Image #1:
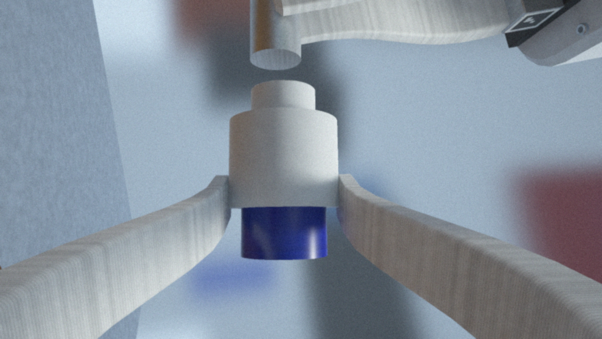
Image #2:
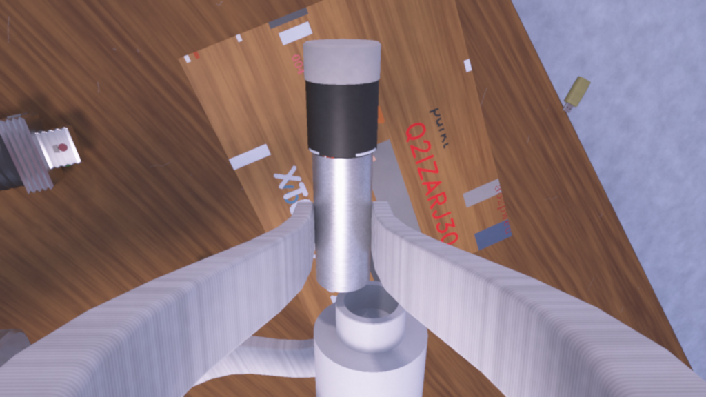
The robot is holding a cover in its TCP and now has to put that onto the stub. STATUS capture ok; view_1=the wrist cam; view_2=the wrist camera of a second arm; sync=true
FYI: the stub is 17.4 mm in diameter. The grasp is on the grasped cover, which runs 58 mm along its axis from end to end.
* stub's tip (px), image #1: (275, 60)
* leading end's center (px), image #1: (283, 91)
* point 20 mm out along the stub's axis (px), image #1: (275, 117)
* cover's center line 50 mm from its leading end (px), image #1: (284, 230)
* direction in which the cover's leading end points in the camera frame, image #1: [-0.01, -0.99, 0.12]
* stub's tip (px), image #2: (343, 276)
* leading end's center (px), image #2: (371, 300)
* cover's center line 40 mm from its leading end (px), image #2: (368, 390)
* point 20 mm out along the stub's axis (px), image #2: (343, 325)
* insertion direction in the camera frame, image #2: [0.00, -0.91, -0.41]
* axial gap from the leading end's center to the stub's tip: 7.8 mm
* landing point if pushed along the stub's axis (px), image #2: (371, 280)
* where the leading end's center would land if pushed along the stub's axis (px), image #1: (282, 70)
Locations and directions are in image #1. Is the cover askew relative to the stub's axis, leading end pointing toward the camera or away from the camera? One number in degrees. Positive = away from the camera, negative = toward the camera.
0
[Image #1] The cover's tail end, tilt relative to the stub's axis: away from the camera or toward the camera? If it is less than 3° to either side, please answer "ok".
ok
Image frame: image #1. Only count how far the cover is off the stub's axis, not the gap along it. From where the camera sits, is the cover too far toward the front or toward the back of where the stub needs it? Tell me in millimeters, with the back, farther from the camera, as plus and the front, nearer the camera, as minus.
+9.1 mm
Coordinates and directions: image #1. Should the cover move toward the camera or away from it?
toward
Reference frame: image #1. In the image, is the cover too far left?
No
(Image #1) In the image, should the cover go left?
Yes
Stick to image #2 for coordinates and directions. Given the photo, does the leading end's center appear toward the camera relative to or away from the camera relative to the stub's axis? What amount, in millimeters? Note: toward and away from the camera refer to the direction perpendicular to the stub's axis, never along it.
toward, 2.1 mm
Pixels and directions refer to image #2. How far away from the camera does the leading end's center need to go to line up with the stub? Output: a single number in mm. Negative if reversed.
+2.1
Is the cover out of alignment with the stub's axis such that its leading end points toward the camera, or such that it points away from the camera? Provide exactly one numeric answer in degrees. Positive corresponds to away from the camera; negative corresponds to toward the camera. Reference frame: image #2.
0
